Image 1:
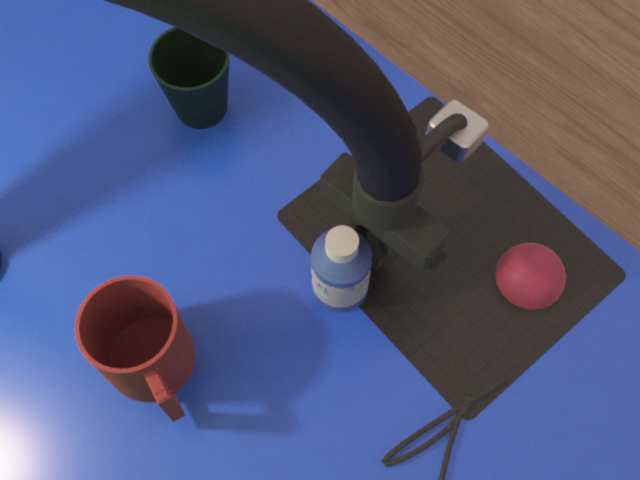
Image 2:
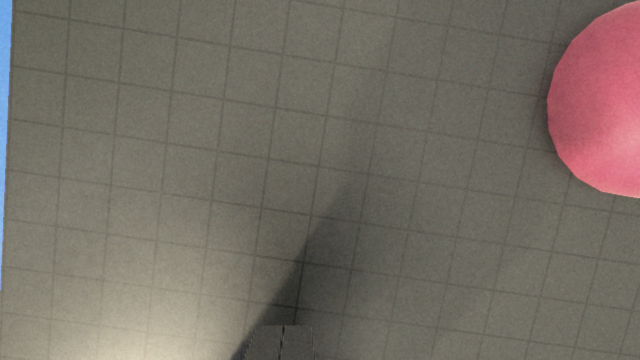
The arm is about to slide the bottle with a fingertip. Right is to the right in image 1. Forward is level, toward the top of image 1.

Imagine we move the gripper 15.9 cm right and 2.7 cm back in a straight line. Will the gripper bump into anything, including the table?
Yes
